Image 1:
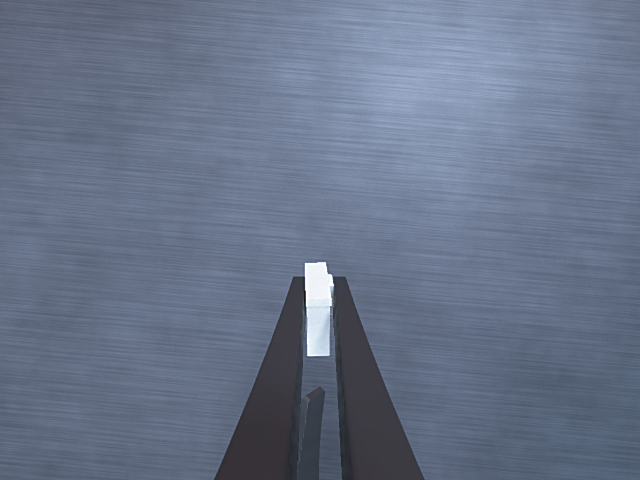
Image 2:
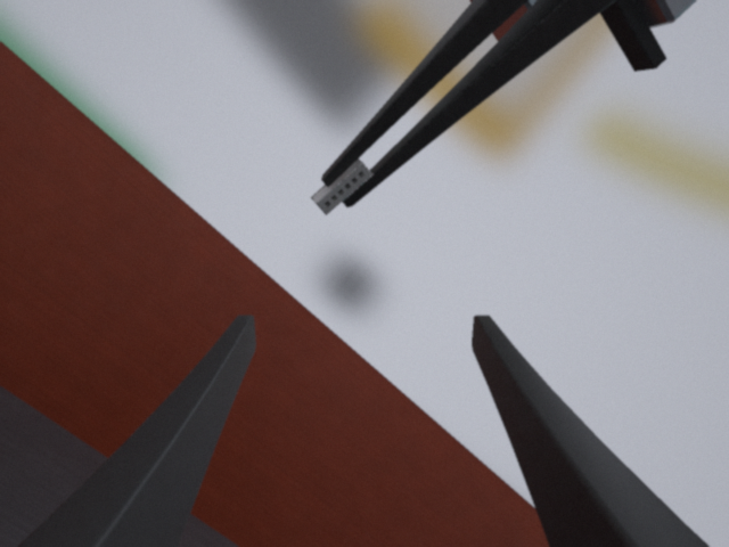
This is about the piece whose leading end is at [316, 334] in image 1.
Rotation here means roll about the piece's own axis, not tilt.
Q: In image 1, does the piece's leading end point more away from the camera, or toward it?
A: away
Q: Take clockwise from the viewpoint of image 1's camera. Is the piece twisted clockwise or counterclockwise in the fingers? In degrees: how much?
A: counterclockwise, 3 degrees
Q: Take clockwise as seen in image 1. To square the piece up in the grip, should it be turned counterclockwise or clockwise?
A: clockwise
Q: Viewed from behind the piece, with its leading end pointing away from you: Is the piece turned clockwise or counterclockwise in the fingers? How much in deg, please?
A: counterclockwise, 3 degrees
